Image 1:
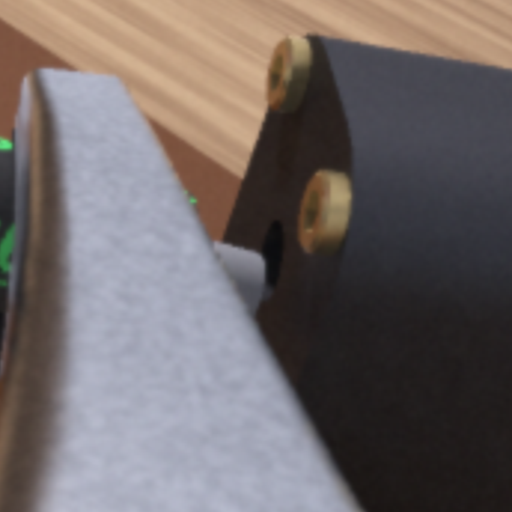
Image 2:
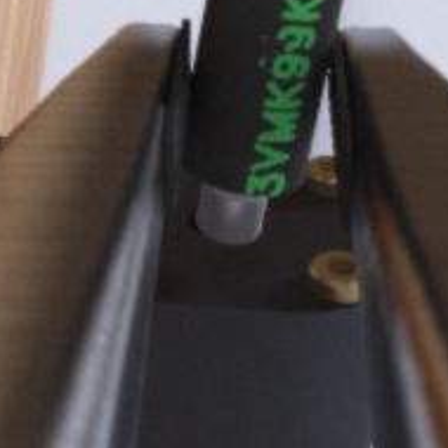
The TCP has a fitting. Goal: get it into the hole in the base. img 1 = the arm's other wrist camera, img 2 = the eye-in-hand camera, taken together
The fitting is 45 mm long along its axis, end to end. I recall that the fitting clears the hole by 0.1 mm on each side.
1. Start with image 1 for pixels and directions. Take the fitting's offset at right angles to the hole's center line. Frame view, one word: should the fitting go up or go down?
up

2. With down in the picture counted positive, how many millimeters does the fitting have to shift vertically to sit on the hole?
-3 mm

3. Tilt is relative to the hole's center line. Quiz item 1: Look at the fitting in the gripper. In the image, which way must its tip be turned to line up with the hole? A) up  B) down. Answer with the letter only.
A

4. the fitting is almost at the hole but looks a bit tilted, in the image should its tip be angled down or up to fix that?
its tip should be angled up.

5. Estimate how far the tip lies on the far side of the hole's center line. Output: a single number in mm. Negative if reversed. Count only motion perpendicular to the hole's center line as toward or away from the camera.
-6

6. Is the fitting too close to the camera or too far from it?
Too close

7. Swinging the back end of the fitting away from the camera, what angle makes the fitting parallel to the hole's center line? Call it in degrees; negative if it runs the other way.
3.2

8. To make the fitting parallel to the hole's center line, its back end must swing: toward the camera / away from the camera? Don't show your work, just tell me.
away
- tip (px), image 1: [248, 293]
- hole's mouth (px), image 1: [270, 260]
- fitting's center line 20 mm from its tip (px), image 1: [20, 230]
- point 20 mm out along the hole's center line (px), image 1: [44, 224]
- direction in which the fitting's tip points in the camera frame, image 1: [0.95, 0.25, 0.18]
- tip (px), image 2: [227, 227]
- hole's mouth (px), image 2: [218, 220]
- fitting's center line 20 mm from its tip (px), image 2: [264, 48]
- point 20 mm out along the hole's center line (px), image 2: [231, 48]
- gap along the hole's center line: 3 mm
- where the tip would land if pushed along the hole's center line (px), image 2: [225, 253]
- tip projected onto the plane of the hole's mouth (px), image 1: [283, 298]

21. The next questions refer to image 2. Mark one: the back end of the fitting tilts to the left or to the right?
right
